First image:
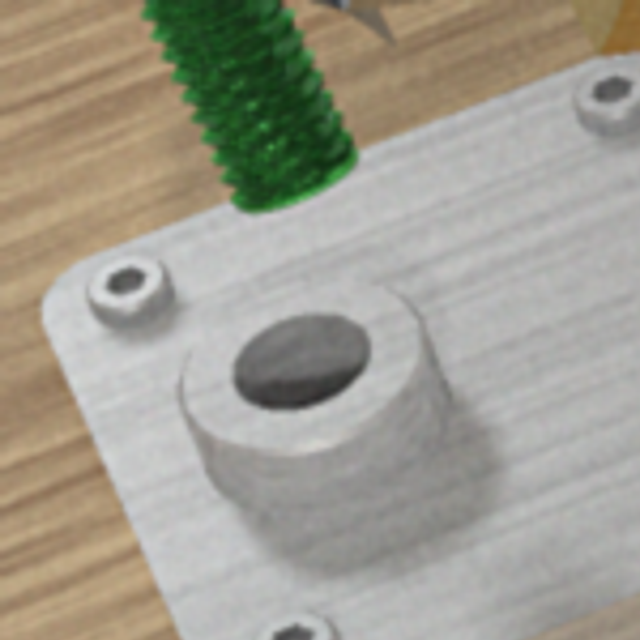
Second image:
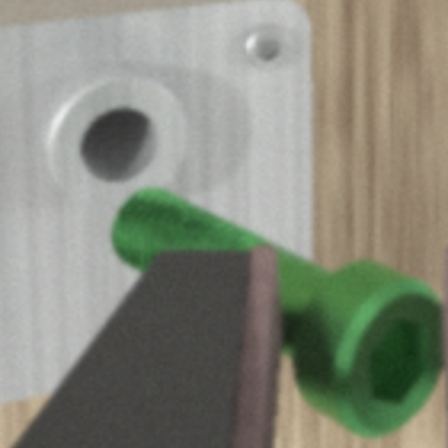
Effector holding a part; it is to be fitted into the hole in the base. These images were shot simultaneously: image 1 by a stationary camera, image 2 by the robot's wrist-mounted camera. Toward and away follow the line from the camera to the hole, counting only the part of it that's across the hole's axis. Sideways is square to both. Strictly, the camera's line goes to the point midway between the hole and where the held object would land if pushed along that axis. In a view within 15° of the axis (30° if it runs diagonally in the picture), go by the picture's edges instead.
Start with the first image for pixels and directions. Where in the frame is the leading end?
(299, 183)
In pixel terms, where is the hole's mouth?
(301, 361)
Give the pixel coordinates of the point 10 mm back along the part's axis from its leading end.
(222, 23)
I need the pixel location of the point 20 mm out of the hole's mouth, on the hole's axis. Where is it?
(197, 96)
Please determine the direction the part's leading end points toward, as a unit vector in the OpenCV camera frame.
[0.33, 0.81, 0.48]
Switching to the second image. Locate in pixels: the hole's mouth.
(119, 144)
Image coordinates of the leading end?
(143, 225)
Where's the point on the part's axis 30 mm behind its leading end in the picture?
(343, 331)
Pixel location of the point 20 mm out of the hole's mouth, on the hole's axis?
(157, 229)
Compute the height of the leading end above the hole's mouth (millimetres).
12 mm
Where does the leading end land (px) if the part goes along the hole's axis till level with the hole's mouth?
(121, 176)
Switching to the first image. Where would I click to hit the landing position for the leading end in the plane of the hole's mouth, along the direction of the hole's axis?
(357, 337)
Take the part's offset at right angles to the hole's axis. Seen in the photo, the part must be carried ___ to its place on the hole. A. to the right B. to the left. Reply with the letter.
B
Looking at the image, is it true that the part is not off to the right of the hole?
No
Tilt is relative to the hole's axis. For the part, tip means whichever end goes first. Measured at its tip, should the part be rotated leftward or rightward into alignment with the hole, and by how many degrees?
Leftward, 5°
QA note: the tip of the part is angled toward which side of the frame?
Right
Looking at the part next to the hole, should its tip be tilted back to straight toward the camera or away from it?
Its tip should be tilted back away from the camera.
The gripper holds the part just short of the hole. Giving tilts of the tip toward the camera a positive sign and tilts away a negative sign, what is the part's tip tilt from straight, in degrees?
+22°
